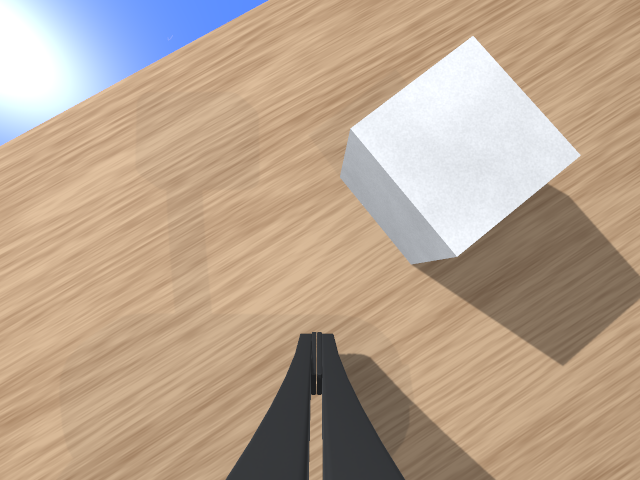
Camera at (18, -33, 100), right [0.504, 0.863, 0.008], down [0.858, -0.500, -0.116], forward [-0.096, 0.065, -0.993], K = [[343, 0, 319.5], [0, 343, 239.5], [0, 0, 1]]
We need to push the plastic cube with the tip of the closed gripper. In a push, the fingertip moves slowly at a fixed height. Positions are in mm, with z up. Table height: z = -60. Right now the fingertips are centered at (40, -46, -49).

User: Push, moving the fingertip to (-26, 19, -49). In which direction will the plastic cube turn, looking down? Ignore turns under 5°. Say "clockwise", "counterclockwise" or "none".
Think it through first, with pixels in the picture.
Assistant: The push goes from (316, 341) to (367, 135).
In the picture, it goes mostly up.
The center of mass is at (437, 168). Projected to the push's height, it's at (424, 179).
The push's line passes left of the center of mass.
Pushing up, left of the center of mass, turns it clockwise.
Answer: clockwise
